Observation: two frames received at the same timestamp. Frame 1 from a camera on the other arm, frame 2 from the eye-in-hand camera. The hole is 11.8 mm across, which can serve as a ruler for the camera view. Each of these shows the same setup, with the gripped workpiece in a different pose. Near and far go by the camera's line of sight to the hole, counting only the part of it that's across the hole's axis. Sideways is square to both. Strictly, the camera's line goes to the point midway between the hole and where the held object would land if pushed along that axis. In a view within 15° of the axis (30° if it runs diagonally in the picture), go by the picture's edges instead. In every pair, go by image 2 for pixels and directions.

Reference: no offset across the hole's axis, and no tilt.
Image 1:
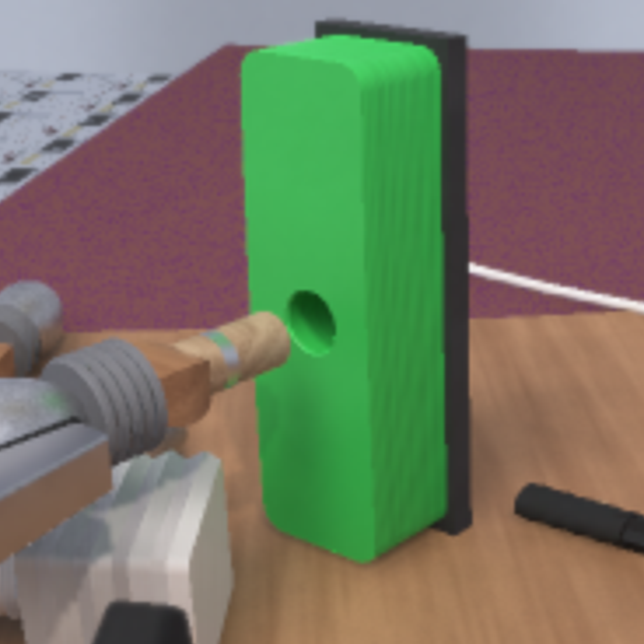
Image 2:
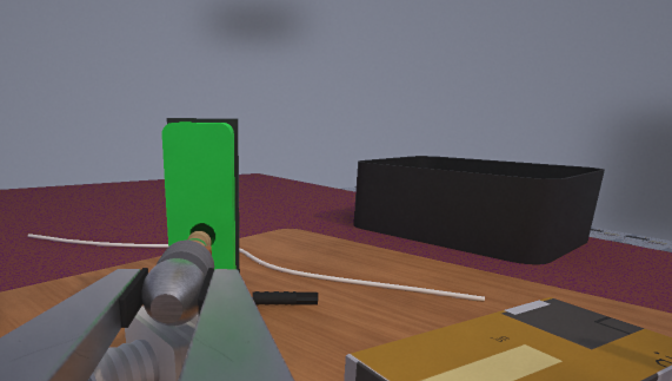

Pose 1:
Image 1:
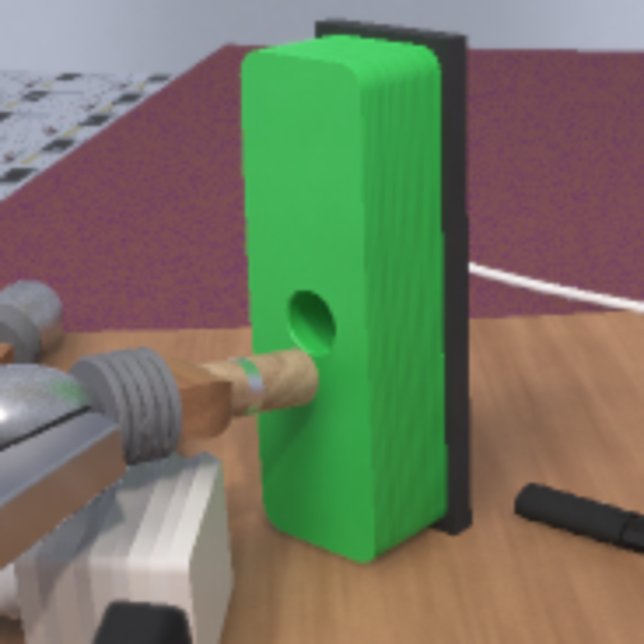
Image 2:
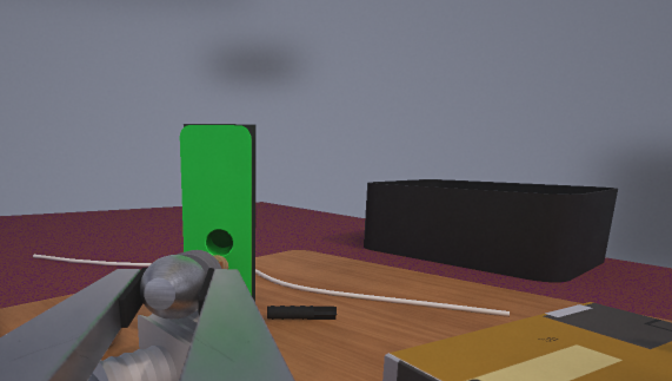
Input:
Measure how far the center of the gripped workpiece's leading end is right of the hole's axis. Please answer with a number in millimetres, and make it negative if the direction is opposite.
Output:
-1
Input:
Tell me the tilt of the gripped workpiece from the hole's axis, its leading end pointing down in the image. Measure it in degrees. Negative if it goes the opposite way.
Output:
7
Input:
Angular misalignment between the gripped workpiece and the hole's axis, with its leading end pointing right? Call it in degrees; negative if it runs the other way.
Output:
7
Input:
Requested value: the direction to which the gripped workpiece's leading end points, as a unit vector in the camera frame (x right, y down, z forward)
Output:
[0.11, -0.11, 0.99]

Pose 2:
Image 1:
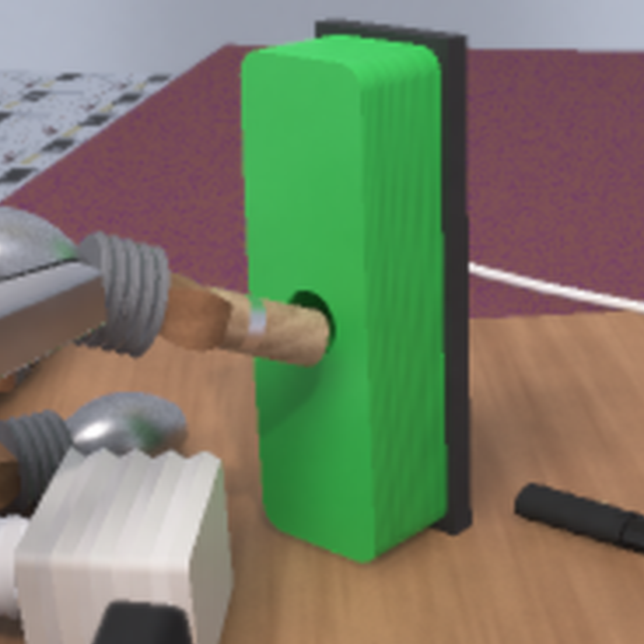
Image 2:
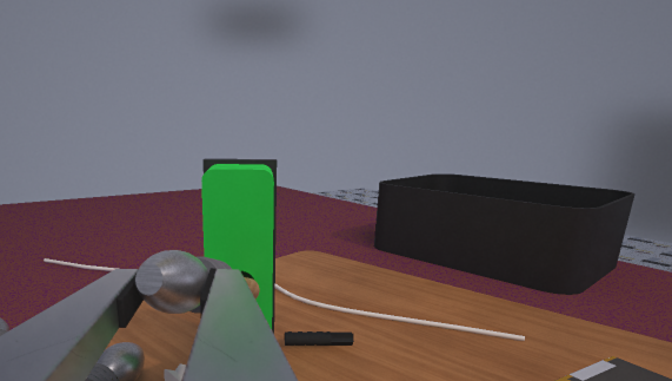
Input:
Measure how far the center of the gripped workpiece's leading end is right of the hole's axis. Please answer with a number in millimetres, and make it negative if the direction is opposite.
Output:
3
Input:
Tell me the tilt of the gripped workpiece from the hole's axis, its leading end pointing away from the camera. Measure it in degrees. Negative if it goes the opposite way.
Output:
21
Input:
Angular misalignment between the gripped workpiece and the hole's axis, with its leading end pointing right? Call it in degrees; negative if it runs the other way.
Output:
23
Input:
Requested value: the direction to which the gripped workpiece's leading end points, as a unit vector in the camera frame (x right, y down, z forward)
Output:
[0.35, 0.08, 0.93]

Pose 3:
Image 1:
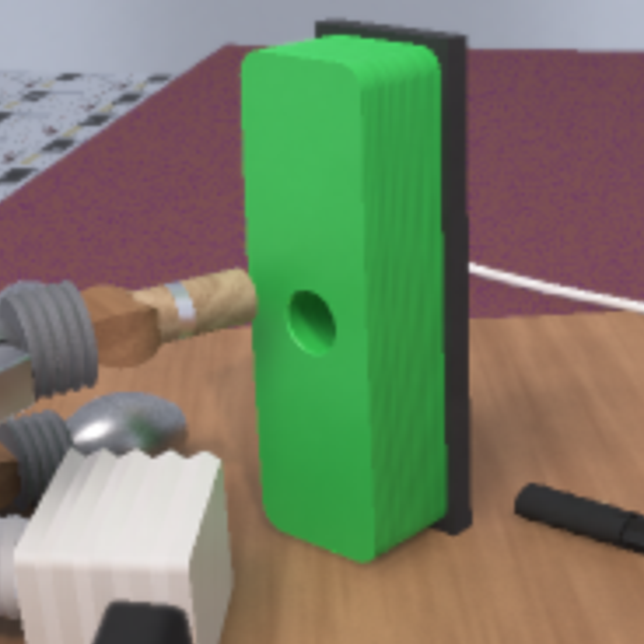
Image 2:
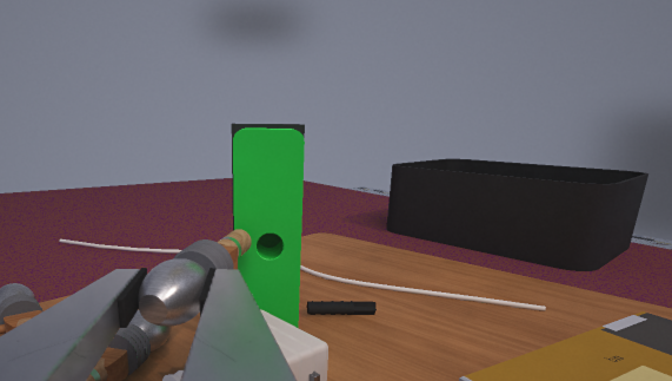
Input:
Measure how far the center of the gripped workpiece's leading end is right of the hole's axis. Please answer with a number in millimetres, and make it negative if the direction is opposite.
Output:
-13
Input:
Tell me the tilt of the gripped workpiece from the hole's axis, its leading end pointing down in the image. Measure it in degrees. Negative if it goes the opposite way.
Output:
-1
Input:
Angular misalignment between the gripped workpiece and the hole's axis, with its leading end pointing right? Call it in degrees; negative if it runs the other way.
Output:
17
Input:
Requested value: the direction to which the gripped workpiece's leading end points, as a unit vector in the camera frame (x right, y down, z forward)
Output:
[0.29, -0.33, 0.90]

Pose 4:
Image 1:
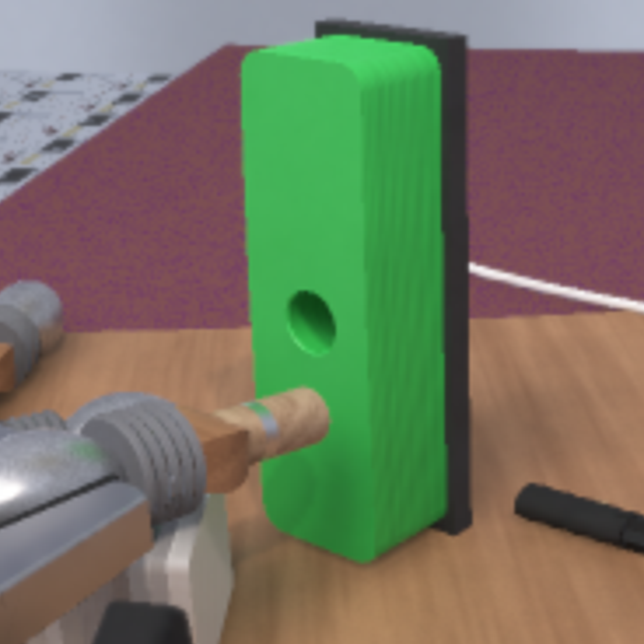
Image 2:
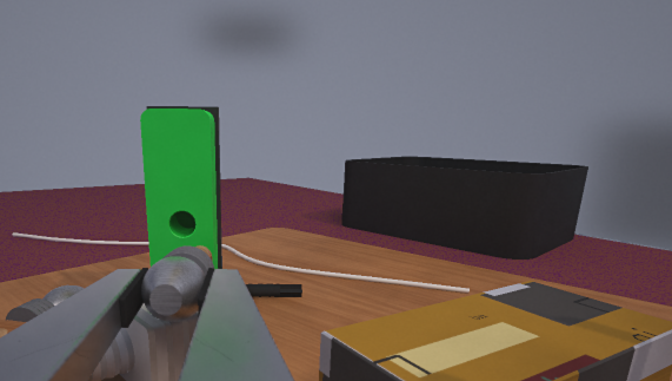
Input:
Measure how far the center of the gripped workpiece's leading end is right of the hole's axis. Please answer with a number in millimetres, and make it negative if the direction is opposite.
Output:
14
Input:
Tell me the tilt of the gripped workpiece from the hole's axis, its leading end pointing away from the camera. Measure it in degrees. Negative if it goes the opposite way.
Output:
5
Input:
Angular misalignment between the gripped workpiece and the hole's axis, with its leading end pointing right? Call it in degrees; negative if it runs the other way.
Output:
4
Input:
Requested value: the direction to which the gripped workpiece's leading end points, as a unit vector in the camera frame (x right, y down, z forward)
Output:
[-0.01, -0.19, 0.98]
